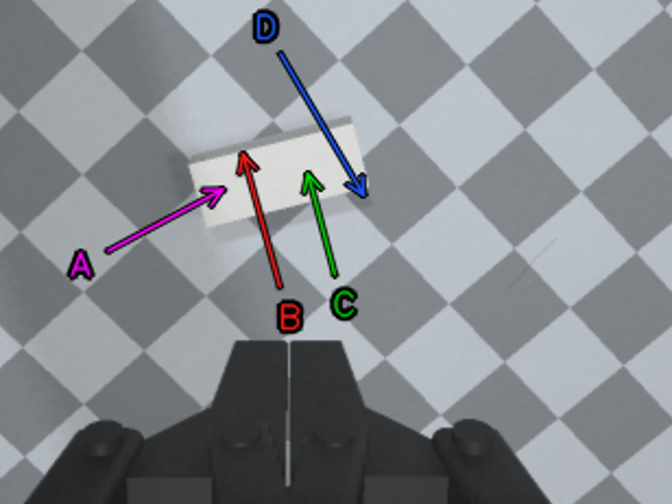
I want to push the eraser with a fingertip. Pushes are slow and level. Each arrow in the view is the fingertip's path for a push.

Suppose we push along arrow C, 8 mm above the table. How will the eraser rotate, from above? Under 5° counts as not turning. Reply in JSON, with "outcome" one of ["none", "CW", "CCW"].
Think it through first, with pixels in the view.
The push goes from (334, 274) to (308, 173).
In the view, it goes mostly up.
The center of mass is at (279, 170).
The push's line passes right of the center of mass.
Pushing up, right of the center of mass, turns it counterclockwise.
Answer: {"outcome": "CCW"}
